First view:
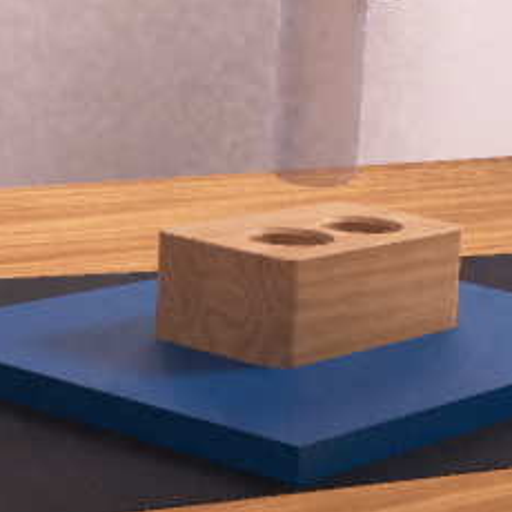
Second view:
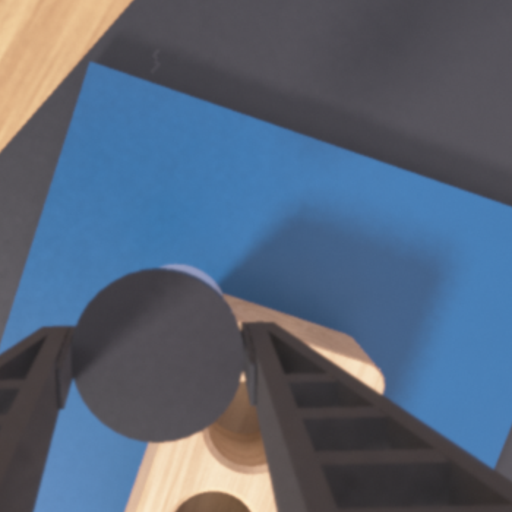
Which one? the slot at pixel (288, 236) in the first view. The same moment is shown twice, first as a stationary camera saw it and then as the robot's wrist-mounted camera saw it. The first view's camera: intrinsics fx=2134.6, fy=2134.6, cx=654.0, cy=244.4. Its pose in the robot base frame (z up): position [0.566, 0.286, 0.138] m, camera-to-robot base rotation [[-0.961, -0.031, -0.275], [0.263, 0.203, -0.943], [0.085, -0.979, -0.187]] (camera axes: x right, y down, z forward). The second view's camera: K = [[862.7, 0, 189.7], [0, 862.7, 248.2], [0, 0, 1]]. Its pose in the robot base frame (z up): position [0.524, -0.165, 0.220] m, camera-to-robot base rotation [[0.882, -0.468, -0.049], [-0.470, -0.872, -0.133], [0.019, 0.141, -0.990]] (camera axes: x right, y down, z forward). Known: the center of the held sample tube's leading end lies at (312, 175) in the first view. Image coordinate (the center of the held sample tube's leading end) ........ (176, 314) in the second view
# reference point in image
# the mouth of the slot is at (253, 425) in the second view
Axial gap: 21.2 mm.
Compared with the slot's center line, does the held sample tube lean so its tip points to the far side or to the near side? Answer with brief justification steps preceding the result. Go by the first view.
If it were straight, the held sample tube would be seen about 80° from end-on
It's seen about 74° from end-on
Its back end leans 80 - 74 = 6° to the near side, so its tip points to the far side
Answer: Far side
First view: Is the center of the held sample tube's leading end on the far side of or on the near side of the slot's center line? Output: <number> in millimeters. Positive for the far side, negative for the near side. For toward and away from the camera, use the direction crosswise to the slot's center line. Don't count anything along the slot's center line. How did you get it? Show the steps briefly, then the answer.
The first view: tip at (312, 175), slot at (288, 236)
The second view: tip at (176, 314), slot at (253, 425)
Let g be the gap along the axis, d the offset away from the first view's camera, and s the offset to the right in the first view
s ≈ 4.9 mm
In the first view it looks 14.2 mm out along the axis: 0.98 g + 0.19 d = 14.2
In the second view it looks -23.9 mm out along the axis: 0.35 g + 0.93 d + 0.11 s = -23.9
Solving: g = 21.1 mm, d = -34.2 mm
Answer: -34.2
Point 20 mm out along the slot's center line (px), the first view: (292, 156)
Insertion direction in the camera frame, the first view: [-0.08, 0.98, 0.19]
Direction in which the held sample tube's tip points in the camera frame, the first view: [-0.11, 0.95, 0.30]
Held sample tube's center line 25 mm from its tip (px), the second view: (168, 331)
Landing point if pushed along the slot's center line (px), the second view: (176, 293)
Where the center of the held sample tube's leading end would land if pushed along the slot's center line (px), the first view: (307, 266)
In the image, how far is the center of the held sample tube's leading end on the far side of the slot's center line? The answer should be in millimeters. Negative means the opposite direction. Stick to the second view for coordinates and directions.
-32.5
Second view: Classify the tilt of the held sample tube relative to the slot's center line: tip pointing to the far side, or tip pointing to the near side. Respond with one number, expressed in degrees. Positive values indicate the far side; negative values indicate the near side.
7
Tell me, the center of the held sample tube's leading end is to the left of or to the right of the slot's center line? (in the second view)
Left
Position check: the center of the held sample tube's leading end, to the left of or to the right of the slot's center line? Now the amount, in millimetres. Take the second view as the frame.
11.5 mm left
